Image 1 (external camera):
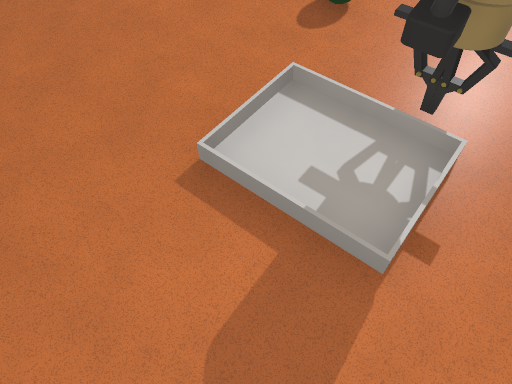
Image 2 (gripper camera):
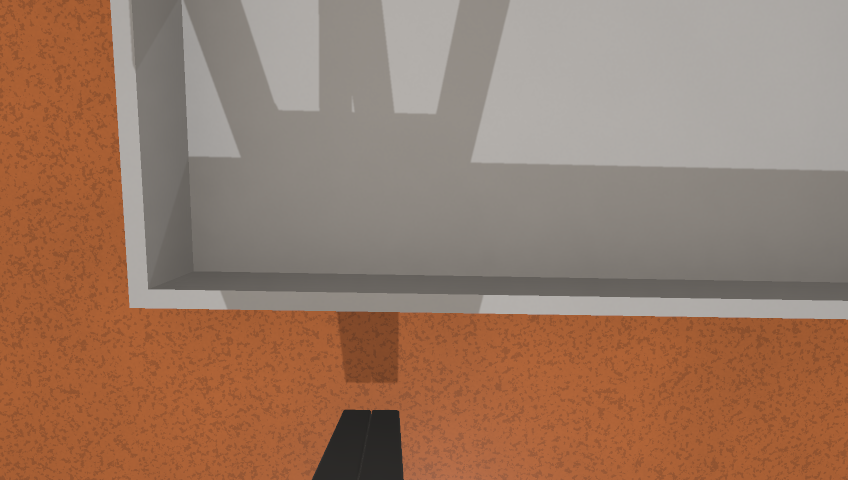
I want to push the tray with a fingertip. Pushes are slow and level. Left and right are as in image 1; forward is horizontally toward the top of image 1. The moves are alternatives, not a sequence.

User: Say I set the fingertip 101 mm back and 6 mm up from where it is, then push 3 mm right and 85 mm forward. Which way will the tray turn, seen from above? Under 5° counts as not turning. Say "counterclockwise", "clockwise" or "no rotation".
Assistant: counterclockwise

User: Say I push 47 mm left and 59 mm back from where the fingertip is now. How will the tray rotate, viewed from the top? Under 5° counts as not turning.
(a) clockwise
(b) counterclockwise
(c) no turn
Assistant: a

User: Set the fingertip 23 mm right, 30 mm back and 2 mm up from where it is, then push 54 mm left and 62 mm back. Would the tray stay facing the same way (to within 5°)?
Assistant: No.

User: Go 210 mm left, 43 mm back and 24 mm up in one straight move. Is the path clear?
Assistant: No

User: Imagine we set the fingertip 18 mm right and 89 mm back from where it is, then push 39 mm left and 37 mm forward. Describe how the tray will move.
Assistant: It slides, and turns counterclockwise by about 10° (seen from above).

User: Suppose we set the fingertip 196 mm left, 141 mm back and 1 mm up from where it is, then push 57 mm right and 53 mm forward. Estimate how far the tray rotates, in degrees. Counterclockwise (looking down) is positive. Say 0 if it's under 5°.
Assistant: 0
